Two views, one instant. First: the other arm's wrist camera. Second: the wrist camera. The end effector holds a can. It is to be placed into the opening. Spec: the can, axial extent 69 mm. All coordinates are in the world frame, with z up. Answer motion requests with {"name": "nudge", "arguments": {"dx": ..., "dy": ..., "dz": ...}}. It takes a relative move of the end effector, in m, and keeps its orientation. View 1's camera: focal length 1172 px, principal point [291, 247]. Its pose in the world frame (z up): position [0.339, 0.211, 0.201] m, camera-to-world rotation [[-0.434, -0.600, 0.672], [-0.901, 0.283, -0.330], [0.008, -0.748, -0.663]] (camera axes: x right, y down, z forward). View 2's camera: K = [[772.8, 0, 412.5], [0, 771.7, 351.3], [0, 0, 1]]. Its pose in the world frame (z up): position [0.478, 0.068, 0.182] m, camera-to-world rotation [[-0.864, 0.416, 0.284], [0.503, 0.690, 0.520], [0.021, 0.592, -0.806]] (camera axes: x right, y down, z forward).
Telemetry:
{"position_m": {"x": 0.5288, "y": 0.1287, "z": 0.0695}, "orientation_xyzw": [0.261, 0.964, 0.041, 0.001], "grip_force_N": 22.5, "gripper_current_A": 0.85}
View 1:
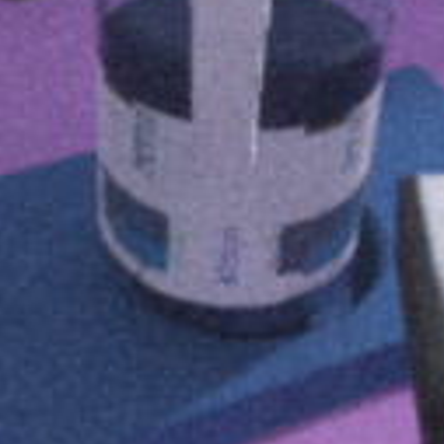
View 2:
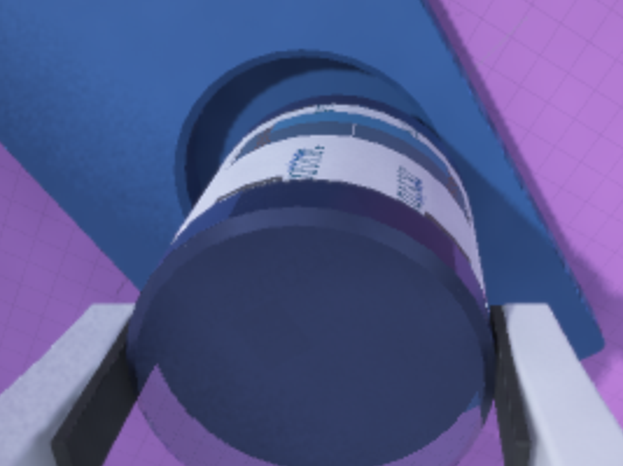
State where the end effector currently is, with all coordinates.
{"x": 0.5288, "y": 0.1287, "z": 0.0695}
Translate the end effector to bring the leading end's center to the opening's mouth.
{"name": "nudge", "arguments": {"dx": 0.0032, "dy": -0.0087, "dz": -0.0040}}
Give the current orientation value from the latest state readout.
[0.261, 0.964, 0.041, 0.001]
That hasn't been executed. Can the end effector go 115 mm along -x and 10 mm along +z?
{"name": "nudge", "arguments": {"dx": -0.1150, "dy": 0.0000, "dz": 0.0100}}
